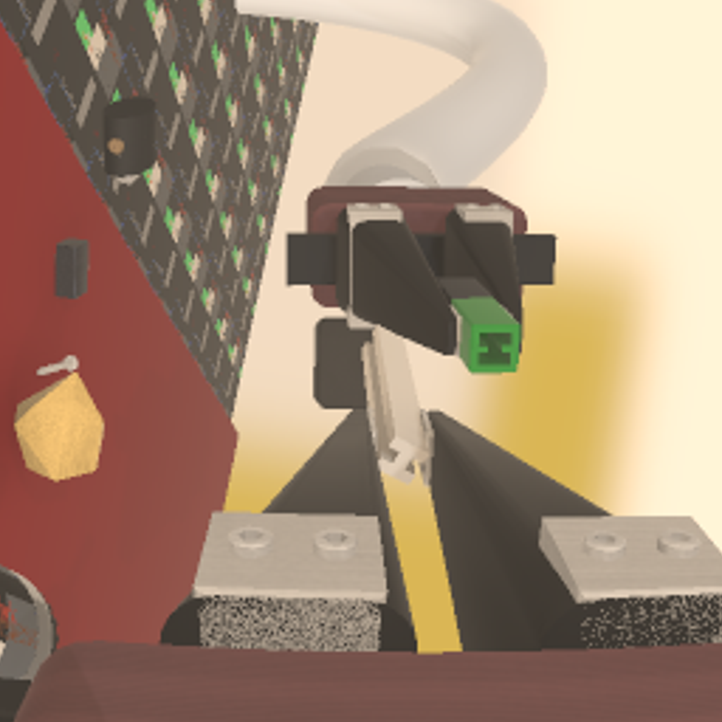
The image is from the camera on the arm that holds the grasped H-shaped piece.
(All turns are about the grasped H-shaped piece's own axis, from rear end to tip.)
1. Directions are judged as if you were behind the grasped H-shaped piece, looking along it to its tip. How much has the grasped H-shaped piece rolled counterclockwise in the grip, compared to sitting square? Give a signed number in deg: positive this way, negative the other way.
-28

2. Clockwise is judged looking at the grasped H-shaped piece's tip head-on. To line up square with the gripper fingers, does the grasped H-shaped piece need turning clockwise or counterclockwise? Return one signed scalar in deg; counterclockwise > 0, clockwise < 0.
-28

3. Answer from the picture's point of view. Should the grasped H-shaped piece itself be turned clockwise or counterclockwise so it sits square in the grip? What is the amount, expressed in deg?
Counterclockwise, 28°
